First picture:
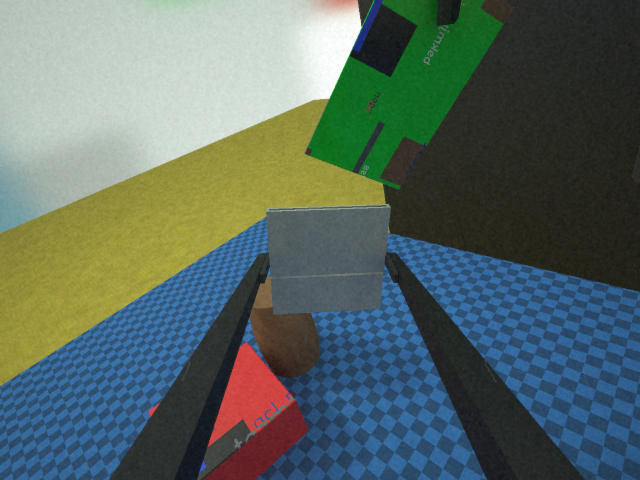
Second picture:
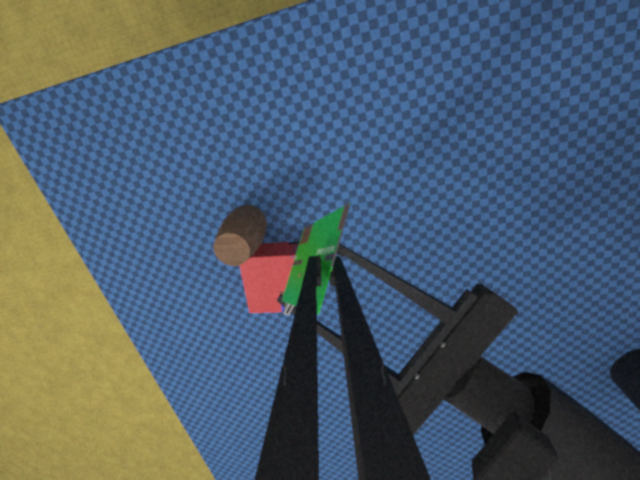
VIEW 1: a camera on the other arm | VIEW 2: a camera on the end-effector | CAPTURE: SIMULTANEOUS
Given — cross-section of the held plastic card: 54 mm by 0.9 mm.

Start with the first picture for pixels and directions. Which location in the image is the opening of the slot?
(328, 207)
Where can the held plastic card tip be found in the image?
(354, 172)
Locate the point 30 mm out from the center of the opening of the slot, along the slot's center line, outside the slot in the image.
(329, 142)
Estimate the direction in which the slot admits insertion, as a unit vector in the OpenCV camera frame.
[0.01, 0.90, 0.44]
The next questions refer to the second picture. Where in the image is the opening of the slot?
(303, 283)
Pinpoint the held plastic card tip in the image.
(293, 263)
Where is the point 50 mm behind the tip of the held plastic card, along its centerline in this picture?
(313, 260)
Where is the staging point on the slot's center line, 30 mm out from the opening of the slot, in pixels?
(301, 299)
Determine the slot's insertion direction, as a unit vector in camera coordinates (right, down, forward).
[0.01, -0.20, 0.98]
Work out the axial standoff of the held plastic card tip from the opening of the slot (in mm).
12 mm
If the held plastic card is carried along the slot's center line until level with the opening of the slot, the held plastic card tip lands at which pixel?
(294, 258)
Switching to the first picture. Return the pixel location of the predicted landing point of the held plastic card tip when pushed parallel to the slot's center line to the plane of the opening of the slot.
(352, 196)
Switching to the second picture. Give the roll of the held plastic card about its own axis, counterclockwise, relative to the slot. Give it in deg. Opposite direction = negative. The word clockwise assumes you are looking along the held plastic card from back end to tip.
7.4
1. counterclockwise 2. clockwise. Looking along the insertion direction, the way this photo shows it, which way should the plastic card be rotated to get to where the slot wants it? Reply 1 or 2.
2
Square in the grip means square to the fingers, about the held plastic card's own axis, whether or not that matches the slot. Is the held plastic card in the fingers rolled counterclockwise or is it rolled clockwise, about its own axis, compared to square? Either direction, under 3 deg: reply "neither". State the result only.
Clockwise
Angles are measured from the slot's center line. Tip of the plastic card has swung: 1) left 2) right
1
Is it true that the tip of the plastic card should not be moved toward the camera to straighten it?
No
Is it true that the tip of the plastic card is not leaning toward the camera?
Yes
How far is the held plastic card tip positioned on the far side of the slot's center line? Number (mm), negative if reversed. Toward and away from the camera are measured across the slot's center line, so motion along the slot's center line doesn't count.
-18
